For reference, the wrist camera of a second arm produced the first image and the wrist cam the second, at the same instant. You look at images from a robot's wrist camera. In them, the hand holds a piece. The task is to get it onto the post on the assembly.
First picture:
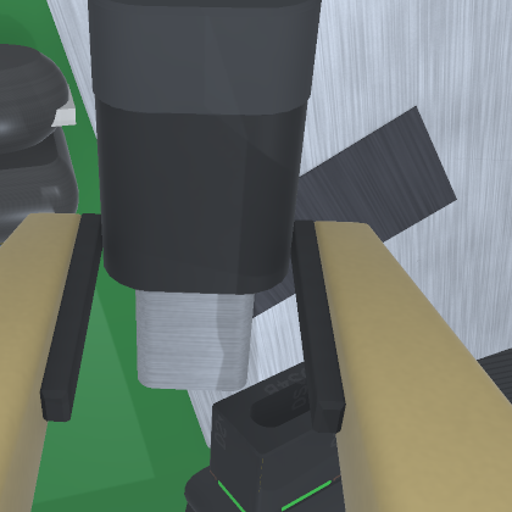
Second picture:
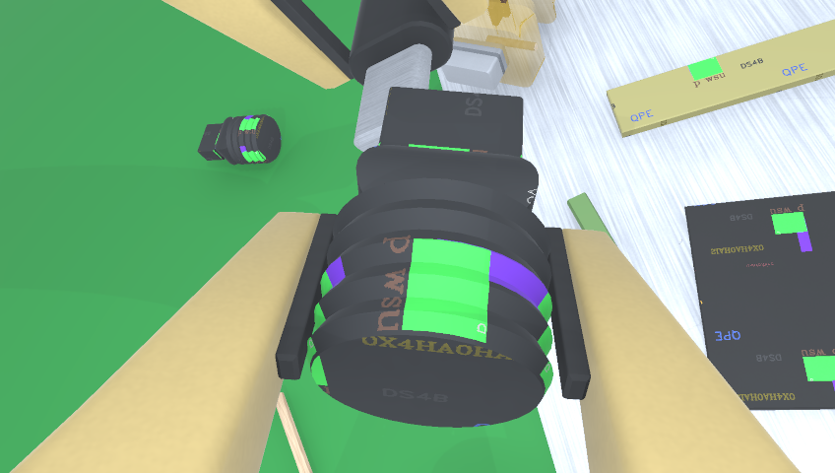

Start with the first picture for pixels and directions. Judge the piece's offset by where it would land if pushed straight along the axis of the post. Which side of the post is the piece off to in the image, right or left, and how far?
Right, 14.0 mm

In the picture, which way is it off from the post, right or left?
right

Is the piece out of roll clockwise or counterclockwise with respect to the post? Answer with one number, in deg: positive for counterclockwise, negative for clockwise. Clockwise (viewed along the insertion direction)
-35.0

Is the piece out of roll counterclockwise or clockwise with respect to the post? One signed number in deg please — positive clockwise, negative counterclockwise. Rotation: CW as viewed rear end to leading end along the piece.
35.0

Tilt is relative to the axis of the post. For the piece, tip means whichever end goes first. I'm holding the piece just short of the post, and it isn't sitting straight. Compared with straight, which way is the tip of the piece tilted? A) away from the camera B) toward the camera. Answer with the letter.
A

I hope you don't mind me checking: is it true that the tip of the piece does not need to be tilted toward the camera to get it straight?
No
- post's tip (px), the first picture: (192, 383)
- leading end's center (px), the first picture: (297, 398)
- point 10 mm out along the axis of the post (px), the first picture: (190, 433)
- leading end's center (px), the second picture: (454, 116)
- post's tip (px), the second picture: (387, 138)
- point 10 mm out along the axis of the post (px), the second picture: (381, 184)
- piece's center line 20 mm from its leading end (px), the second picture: (443, 214)
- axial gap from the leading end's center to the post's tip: 1.7 mm
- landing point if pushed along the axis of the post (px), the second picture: (454, 108)
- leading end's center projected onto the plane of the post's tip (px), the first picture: (298, 389)
